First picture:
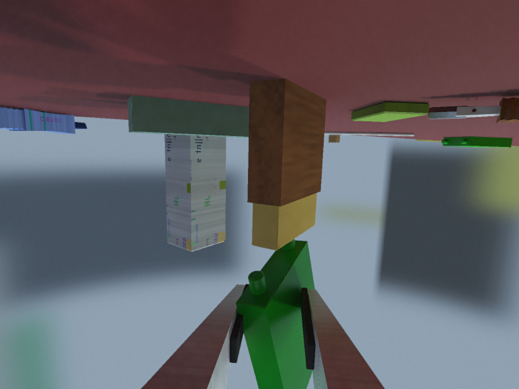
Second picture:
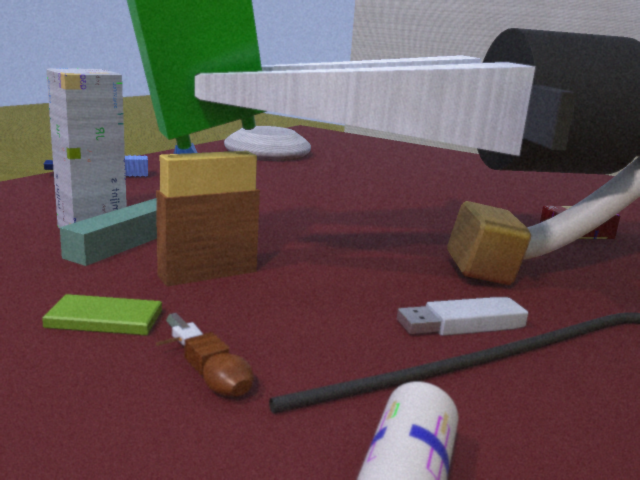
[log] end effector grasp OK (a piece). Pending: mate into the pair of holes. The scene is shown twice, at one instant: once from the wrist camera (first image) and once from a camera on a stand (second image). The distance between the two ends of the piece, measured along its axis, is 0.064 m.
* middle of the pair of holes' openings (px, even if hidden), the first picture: [287, 234]
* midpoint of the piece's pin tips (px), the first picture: [272, 252]
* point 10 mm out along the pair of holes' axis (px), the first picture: [286, 259]
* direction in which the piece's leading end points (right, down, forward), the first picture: [-0.19, -0.92, -0.33]
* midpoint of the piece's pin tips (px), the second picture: [217, 137]
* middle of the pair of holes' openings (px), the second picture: [209, 154]
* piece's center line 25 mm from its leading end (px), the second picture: [205, 76]
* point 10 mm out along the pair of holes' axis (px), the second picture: [209, 129]
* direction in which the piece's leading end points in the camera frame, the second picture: [0.09, 0.85, 0.52]
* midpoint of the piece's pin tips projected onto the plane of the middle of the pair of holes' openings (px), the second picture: [217, 152]
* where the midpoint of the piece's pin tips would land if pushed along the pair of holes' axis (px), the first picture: [273, 236]
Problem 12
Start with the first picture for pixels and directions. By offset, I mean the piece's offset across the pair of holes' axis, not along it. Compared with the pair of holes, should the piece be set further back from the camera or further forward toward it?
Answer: Further back
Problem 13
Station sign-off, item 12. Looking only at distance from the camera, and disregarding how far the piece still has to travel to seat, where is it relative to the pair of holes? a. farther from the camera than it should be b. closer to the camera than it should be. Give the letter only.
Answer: b
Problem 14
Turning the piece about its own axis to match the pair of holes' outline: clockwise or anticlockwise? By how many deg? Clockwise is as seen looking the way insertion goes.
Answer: 1° anticlockwise
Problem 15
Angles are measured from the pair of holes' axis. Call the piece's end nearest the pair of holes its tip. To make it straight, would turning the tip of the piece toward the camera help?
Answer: No
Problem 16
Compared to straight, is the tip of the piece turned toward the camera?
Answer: Yes
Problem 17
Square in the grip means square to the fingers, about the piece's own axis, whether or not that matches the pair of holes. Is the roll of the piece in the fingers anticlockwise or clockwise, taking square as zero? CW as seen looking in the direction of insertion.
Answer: anticlockwise
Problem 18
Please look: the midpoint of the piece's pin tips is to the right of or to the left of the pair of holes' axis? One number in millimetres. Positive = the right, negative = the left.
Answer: -5.1
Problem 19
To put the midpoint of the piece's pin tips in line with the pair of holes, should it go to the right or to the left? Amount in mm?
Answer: 5.1 mm right
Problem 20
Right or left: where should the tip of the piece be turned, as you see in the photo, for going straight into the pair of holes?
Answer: right
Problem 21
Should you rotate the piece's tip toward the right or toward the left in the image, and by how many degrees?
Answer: Toward the right, 12°
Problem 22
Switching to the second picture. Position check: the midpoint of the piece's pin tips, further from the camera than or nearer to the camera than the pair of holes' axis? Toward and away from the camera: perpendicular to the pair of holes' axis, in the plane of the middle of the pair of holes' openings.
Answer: further
